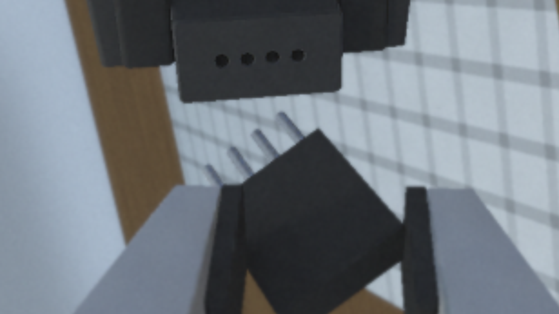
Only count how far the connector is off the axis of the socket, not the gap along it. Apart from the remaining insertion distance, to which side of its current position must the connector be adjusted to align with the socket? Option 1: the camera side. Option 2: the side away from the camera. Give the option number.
2
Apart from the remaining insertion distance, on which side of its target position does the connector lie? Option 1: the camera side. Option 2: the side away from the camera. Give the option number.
1
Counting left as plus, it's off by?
4.1 mm
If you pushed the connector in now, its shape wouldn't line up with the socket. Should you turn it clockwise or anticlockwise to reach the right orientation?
Turn it clockwise.
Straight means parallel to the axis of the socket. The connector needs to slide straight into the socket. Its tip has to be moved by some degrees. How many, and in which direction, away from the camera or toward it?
3.2 degrees, away from the camera.
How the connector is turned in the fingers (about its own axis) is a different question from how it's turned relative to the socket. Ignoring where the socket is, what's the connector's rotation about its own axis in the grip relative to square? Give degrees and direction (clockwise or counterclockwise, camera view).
26.4° counterclockwise
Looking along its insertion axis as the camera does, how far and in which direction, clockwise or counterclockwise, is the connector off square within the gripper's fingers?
It's 26.4° counterclockwise off square in the fingers.
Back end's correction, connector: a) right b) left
b
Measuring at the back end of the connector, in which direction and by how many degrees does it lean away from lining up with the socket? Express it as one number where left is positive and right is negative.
-16.4°
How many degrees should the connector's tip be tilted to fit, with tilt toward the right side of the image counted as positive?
16.4°
